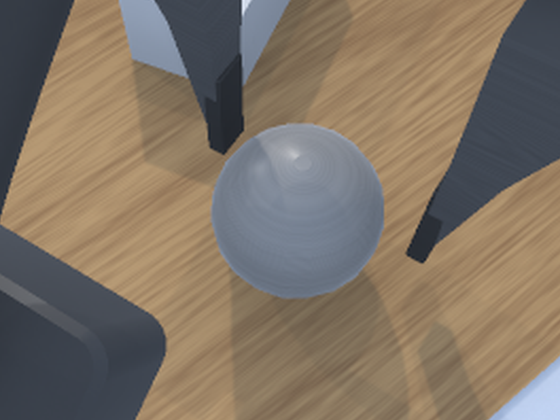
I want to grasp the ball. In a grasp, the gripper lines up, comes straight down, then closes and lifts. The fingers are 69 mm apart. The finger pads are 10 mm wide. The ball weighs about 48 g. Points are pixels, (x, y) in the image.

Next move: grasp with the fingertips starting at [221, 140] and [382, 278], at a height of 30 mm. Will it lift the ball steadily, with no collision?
Yes.
